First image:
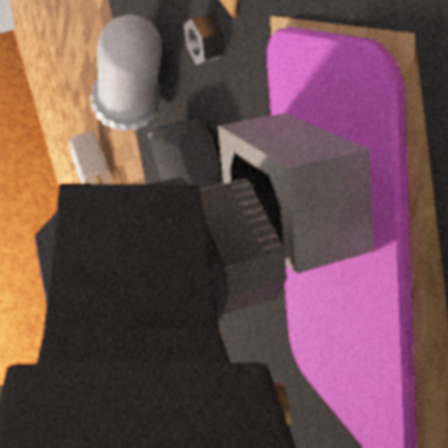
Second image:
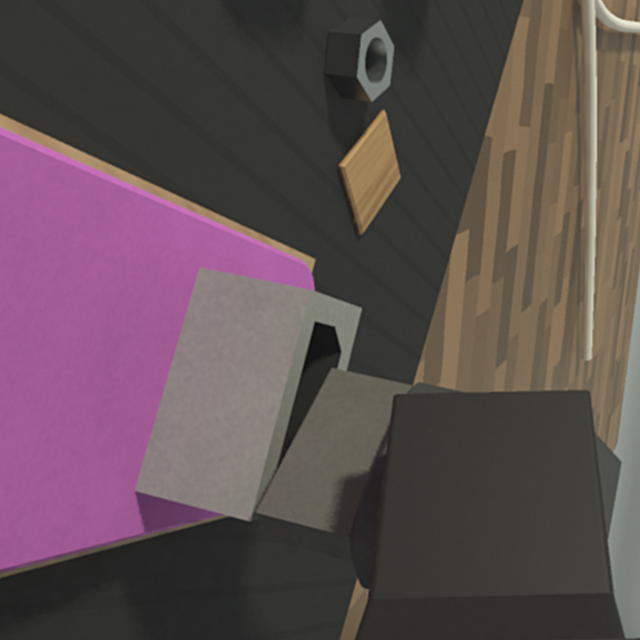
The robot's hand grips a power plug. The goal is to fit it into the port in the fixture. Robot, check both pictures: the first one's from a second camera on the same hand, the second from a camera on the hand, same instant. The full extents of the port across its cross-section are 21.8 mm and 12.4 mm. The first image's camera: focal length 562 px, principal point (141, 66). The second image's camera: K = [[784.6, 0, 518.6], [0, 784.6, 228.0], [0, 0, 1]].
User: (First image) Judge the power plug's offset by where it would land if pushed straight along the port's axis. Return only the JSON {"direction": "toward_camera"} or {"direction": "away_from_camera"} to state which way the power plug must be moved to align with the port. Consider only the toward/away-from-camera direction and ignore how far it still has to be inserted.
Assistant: {"direction": "away_from_camera"}

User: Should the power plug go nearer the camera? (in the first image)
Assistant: No

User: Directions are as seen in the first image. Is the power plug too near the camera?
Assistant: Yes

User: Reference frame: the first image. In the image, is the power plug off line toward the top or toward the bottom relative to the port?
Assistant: Toward the bottom

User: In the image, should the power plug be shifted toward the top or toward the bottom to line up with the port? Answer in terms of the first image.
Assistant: Toward the top

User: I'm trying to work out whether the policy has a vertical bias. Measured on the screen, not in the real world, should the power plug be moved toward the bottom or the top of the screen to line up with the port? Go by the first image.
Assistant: Top

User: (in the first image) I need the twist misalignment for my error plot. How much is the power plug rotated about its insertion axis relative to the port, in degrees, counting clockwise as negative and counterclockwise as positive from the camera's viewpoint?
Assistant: -34.4°

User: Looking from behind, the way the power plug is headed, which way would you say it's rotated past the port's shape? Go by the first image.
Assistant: Clockwise.

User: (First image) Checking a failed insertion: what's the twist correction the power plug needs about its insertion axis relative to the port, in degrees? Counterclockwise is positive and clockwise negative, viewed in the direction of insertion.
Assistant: 34.4°
